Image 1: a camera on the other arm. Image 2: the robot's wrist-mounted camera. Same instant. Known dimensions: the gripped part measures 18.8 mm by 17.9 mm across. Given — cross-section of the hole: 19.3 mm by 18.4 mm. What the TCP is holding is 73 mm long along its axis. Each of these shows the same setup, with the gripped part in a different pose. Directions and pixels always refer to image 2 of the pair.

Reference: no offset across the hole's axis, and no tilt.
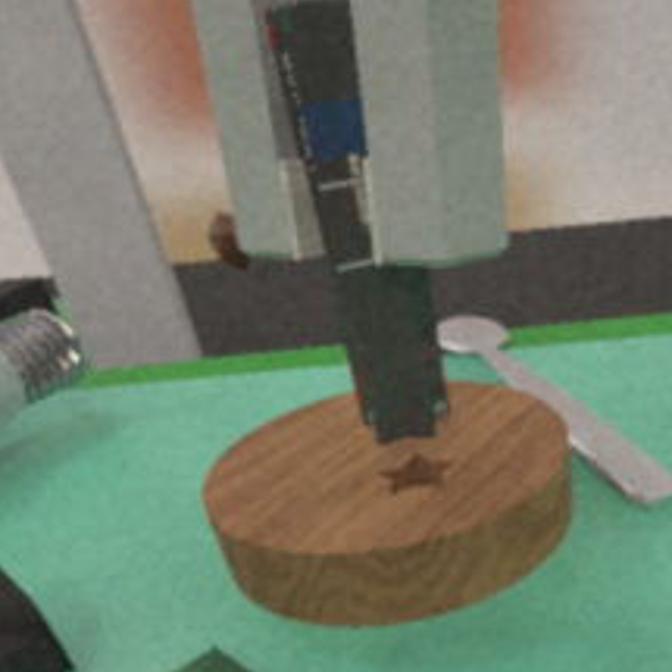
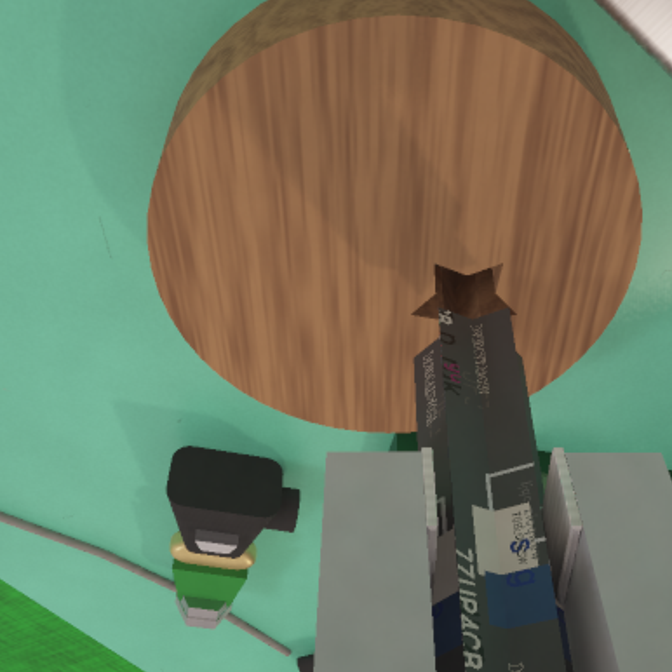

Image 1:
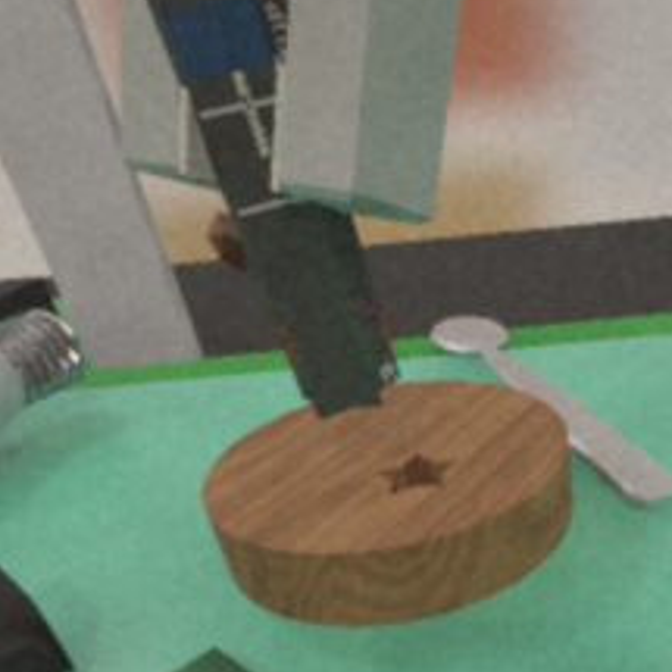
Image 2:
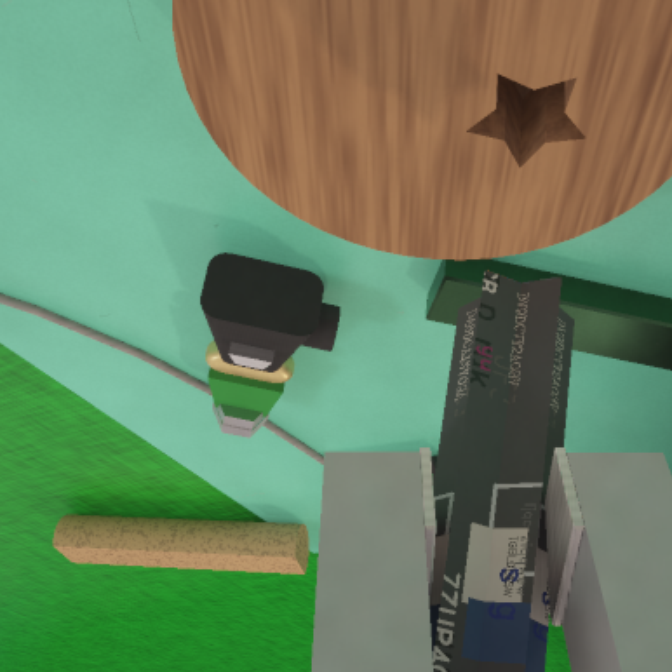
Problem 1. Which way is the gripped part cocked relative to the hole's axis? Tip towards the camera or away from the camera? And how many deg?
towards, 4°
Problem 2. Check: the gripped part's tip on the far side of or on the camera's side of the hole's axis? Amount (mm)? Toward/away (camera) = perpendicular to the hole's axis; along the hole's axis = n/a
far side, 14.7 mm
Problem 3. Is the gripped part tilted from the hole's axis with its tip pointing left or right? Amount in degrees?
right, 4°
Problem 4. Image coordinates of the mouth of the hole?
[528, 119]

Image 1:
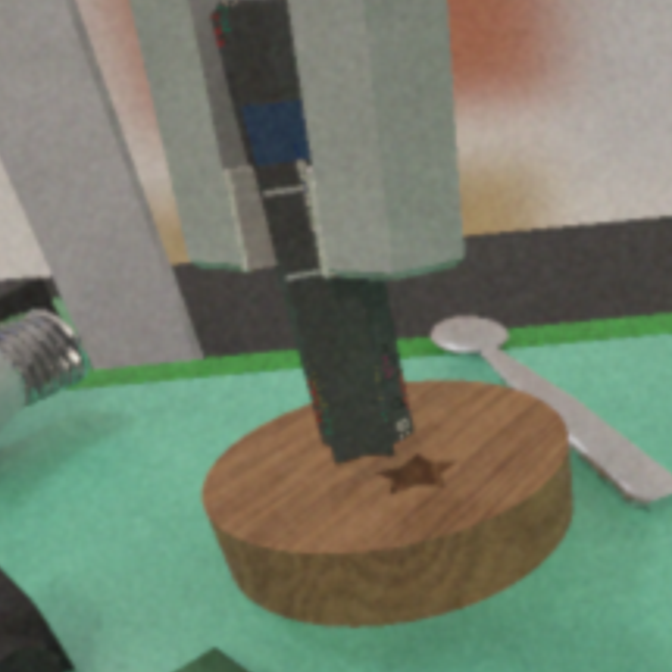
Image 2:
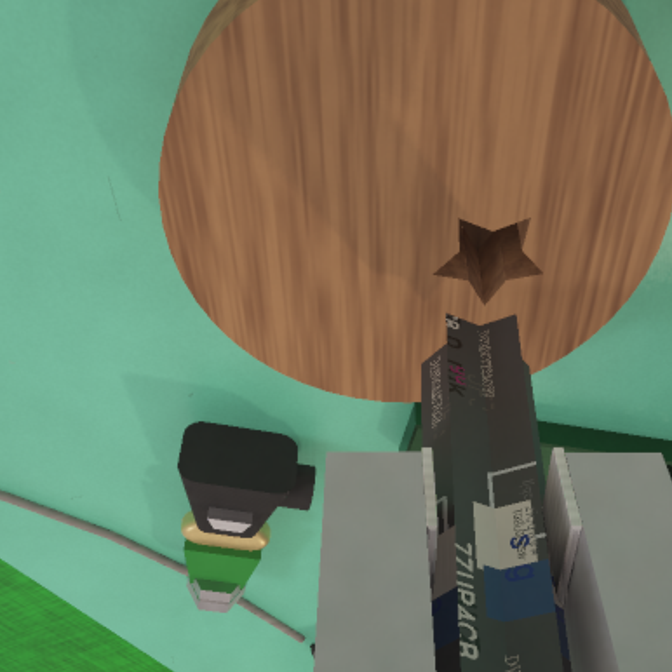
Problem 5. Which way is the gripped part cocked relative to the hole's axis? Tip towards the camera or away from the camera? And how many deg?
away, 3°
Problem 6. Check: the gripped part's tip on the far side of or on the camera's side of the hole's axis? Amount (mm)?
far side, 9.8 mm
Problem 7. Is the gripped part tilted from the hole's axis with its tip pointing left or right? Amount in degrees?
right, 1°
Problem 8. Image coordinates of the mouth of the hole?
[489, 259]
